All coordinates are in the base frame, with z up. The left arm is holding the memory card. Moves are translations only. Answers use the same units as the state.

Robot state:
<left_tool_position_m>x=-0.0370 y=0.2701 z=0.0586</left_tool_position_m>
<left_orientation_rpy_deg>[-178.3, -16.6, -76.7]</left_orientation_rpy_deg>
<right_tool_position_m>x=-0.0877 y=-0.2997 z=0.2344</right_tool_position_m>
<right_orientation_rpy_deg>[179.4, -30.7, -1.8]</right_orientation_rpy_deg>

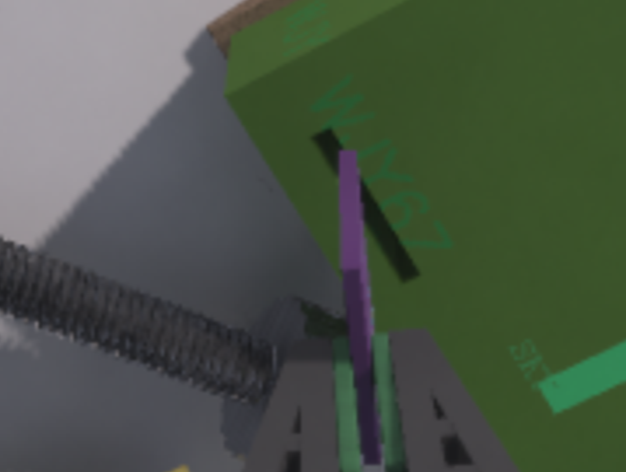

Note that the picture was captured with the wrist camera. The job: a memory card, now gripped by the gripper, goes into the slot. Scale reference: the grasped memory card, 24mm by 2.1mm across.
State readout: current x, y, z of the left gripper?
x=-0.0370 y=0.2701 z=0.0586
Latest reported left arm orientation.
[-178.3, -16.6, -76.7]
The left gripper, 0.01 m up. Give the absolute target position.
x=-0.0370 y=0.2701 z=0.0686
